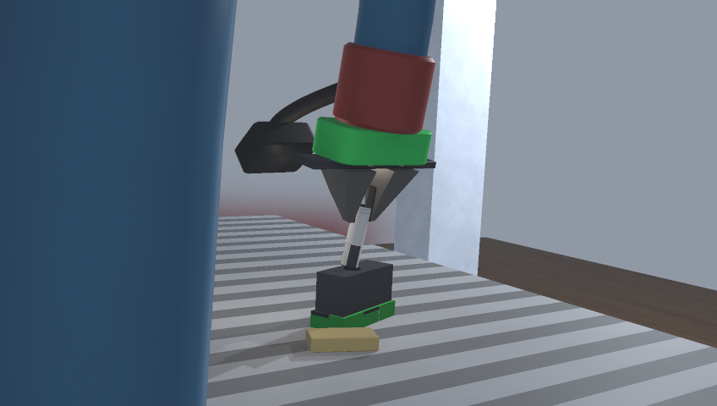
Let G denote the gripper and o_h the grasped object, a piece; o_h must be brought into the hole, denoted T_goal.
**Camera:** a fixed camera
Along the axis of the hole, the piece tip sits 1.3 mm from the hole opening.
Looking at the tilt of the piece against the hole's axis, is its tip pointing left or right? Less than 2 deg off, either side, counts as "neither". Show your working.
Tip at (348, 266)
50 mm back along its center line: (362, 205)
If it were straight, that would be at (351, 204)
The difference has a component of 11.0 px right
At about 1.25 px/mm, that's 11.0 / 1.25 = 8.8 mm
Its tail end leans asin(8.8 / 50) = 10° that way, so its tip points left
Answer: Left
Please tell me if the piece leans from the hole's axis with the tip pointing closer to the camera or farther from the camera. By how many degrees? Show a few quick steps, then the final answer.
If it were straight, the piece would be seen about 78° from end-on
It's seen about 81° from end-on
Its tail end leans 81 - 78 = 3° farther from the camera, so its tip points closer to the camera
Answer: Closer, 3 deg
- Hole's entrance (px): (352, 268)
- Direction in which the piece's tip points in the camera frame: [-0.23, 0.97, 0.06]
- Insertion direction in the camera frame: [-0.05, 0.99, 0.11]
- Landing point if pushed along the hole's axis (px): (348, 267)
